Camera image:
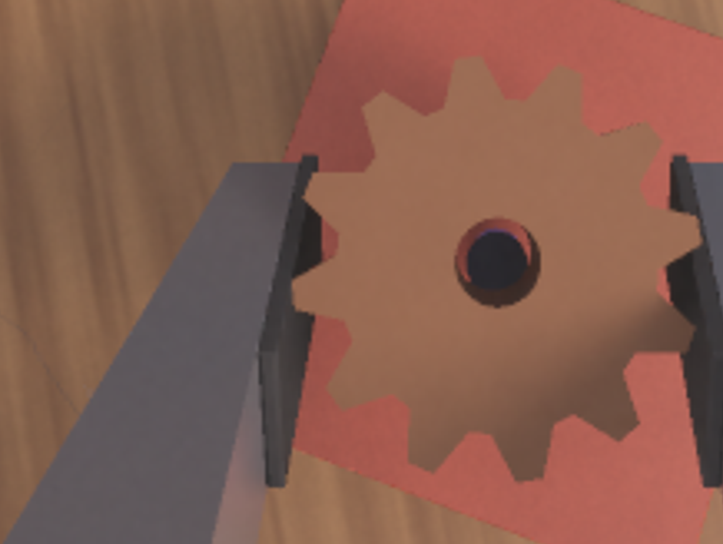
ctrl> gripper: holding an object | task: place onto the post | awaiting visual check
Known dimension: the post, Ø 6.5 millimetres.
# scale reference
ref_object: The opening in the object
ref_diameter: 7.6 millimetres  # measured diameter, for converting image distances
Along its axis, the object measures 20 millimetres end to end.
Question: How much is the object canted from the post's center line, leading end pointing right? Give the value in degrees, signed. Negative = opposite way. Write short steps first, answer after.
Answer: Leading end at (492, 251)
20 mm back along its center line: (497, 262)
If it were straight, that would be at (492, 257)
The difference has a component of 5.4 px right
At about 11.31 px/mm, that's 5.4 / 11.31 = 0.5 mm
Its tail end leans asin(0.5 / 20) = 1° that way, so its leading end points left
Final answer: -1
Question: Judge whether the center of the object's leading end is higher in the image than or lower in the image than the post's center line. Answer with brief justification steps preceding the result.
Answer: Leading end at (492, 251), post at (496, 264)
Gap along the axis ≈ 2.8 mm
Pushed straight on, it lands at (492, 250)
Its miss has a component of 13.6 px up in the image
Scale that way ≈ 10.09 px/mm
Offset = 13.6 / 10.09 = 1.3 mm
Final answer: Higher
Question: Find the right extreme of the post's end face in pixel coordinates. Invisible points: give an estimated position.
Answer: (528, 264)
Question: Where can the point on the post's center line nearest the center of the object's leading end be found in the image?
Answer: (496, 264)
